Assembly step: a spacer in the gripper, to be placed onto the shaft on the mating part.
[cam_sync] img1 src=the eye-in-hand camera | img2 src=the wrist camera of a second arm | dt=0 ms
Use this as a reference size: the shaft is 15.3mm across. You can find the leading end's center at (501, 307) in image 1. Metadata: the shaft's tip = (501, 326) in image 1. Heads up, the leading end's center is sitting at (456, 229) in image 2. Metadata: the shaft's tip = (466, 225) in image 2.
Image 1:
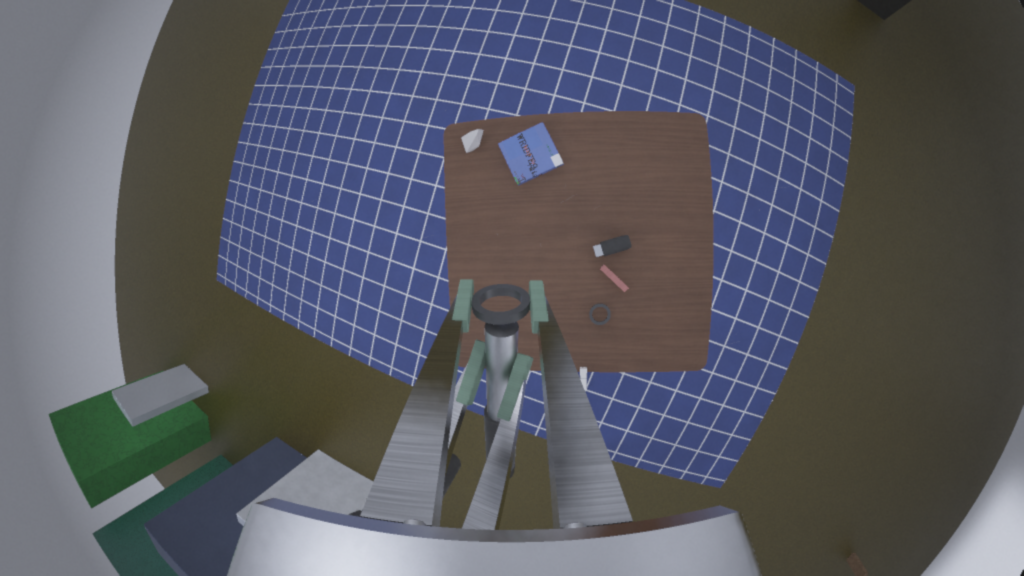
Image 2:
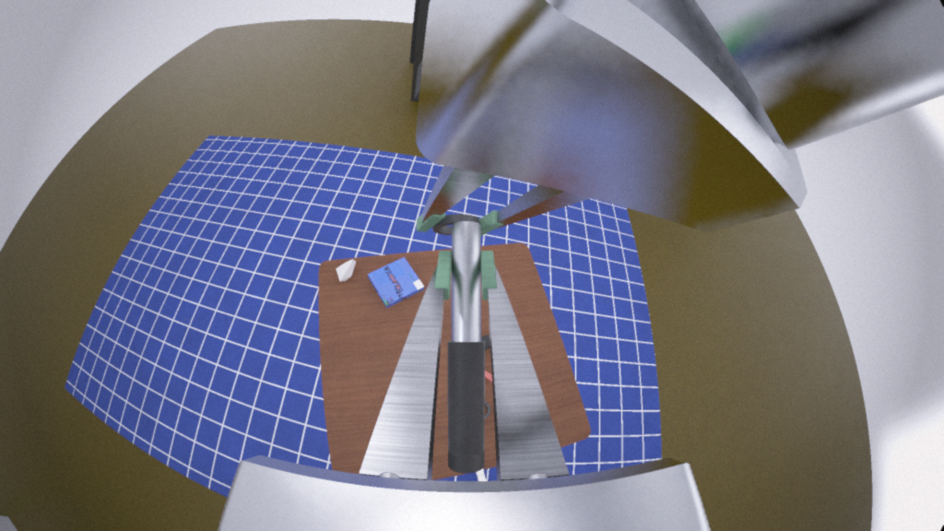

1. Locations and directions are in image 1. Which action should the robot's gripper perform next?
Tilt the spacer's back end 3° right, pivoting on its leading end. Move the spacer 12.9 mm towards the camera. Then guide it straight on.
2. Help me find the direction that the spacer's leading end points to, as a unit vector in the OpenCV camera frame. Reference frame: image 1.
[0.04, 0.85, 0.53]
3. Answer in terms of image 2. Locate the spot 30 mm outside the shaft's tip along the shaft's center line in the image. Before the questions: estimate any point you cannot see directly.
(466, 174)
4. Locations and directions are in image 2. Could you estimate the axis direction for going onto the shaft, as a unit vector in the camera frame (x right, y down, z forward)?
[0.00, 0.99, -0.16]
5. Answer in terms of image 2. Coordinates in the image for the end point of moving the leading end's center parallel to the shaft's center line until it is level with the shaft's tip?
(456, 231)
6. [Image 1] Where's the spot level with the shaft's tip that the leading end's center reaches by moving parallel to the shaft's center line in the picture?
(501, 309)
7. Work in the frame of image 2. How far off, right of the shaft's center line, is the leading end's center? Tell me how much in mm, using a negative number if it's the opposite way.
-5.4
